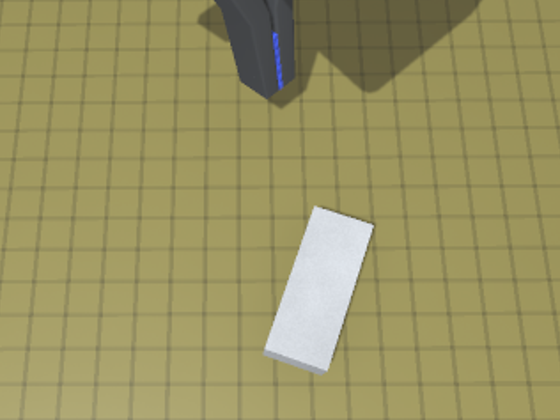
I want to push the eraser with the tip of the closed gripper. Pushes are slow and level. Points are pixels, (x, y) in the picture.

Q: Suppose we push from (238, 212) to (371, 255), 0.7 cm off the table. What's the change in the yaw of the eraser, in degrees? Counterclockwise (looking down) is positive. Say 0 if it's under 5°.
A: -53

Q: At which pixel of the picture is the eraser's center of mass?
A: (317, 290)
